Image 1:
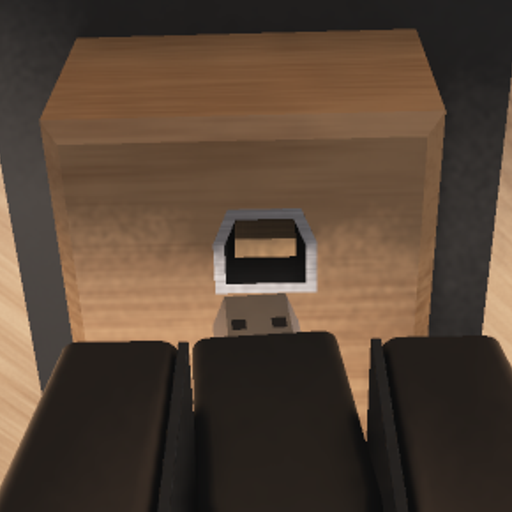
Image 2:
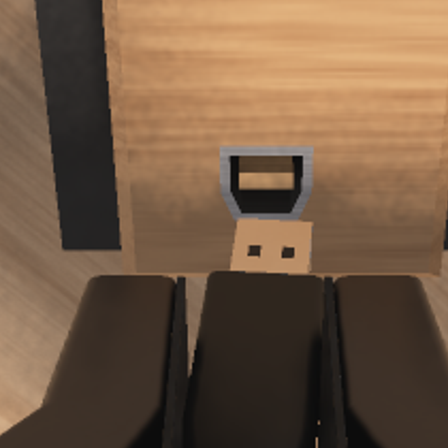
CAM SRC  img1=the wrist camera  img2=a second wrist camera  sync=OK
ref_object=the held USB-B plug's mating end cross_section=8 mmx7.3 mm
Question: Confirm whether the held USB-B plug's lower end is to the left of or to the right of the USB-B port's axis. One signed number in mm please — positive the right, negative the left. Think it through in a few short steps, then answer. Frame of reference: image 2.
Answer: Leading end at (275, 245), USB-B port at (266, 184)
Gap along the axis ≈ 13.6 mm
Pushed straight in, it lands at (273, 182)
Its miss has a component of 7.5 px to the right
Scale that way ≈ 8.47 px/mm
Offset = 7.5 / 8.47 = 0.9 mm
Answer: 0.9

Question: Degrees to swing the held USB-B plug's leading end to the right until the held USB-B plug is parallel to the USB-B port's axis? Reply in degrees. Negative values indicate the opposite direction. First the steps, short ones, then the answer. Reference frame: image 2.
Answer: Leading end at (275, 245)
20 mm back along its center line: (260, 372)
If it were straight, that would be at (277, 358)
The difference has a component of 17.7 px to the left
At about 10.29 px/mm, that's 17.7 / 10.29 = 1.7 mm
Its back end leans asin(1.7 / 20) = 5° that way, so its leading end points to the right
Answer: -5

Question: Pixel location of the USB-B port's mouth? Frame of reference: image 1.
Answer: (265, 251)

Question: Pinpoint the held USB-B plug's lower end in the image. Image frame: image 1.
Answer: (255, 328)

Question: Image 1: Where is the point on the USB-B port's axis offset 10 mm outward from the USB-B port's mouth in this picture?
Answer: (264, 304)

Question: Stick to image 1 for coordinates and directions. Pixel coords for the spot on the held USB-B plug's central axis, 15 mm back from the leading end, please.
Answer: (269, 418)

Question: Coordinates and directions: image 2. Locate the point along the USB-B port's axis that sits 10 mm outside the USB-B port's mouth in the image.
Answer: (266, 229)

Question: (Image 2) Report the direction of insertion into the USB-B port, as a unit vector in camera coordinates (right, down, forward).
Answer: [0.00, -0.61, 0.80]

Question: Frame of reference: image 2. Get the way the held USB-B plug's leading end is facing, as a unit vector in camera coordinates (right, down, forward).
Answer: [0.08, -0.68, 0.73]

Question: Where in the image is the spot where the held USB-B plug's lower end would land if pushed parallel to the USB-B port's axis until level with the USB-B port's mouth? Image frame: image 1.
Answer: (256, 254)

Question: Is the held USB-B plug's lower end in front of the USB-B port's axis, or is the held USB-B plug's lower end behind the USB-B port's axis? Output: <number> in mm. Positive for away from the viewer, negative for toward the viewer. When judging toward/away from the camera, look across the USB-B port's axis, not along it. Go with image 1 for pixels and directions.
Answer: 0.3
